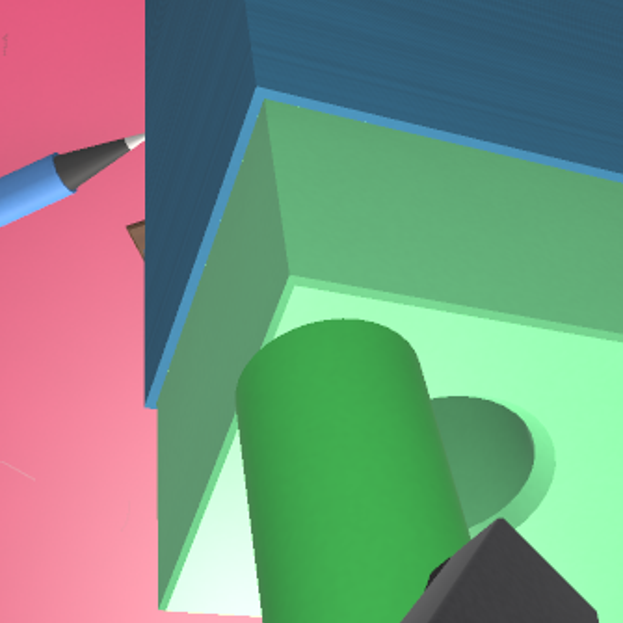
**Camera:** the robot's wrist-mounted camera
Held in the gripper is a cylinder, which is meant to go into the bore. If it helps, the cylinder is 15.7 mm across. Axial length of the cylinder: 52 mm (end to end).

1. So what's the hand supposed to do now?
Swing the cylinder's tail end 2 deg nearer to the camera, pivoting on its tip. Shift the cylinder 8 mm to the right and 17 mm further from the camera. Then push it straight in.

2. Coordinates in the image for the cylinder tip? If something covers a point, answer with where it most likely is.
(330, 388)

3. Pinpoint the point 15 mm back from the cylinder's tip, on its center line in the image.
(358, 526)

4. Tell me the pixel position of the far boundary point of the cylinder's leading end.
(344, 449)

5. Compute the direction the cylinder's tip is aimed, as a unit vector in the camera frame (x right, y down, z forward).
[-0.29, -0.57, 0.77]

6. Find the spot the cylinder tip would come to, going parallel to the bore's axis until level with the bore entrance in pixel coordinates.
(327, 374)

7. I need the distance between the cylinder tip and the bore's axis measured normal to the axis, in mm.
18 mm
